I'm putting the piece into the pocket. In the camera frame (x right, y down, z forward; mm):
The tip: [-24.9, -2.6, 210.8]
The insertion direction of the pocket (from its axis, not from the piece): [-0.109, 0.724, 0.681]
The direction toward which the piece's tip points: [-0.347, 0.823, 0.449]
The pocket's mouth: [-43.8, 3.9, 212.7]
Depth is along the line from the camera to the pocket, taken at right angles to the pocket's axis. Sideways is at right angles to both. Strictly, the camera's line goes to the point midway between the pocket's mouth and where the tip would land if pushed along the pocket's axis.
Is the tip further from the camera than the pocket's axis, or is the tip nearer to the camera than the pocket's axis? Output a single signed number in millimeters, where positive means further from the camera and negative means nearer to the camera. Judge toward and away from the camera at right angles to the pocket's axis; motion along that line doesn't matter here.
1
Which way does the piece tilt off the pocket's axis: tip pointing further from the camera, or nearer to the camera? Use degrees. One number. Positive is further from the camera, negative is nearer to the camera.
-12
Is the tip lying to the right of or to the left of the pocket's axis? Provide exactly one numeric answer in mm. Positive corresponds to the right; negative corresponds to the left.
18
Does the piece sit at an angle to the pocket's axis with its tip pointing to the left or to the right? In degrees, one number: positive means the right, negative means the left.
-16
